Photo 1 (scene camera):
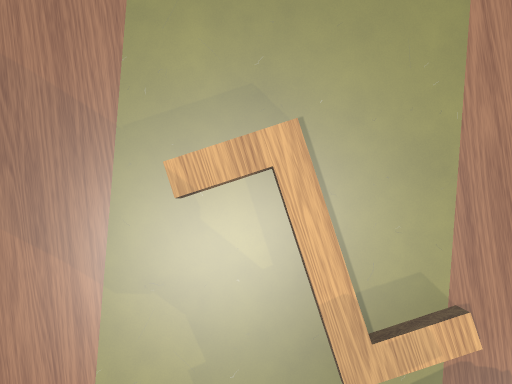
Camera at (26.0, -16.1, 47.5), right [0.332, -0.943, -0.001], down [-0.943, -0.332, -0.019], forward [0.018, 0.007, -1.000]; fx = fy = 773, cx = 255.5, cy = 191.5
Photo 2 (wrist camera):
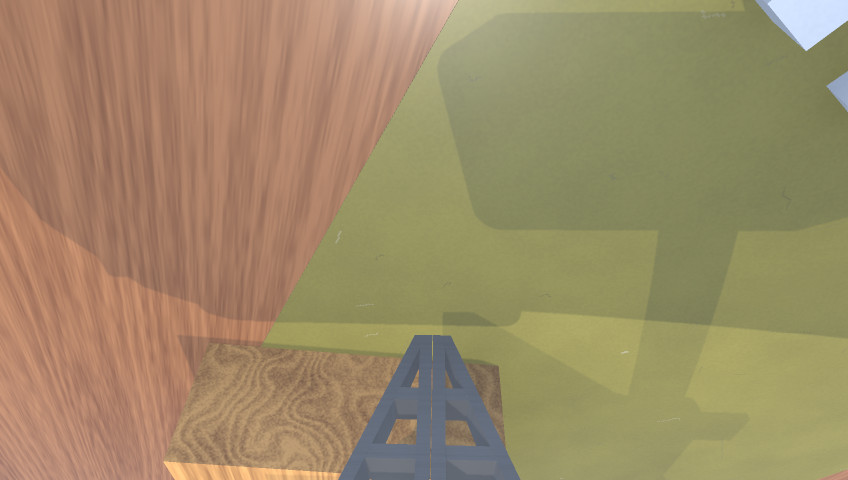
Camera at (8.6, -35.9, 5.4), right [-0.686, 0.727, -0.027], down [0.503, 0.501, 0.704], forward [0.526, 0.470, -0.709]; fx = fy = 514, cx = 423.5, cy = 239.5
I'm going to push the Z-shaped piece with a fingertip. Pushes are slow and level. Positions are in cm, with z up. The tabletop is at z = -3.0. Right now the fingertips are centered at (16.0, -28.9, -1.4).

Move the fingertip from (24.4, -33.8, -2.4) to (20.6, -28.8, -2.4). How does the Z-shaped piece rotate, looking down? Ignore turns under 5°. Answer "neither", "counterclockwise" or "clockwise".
clockwise
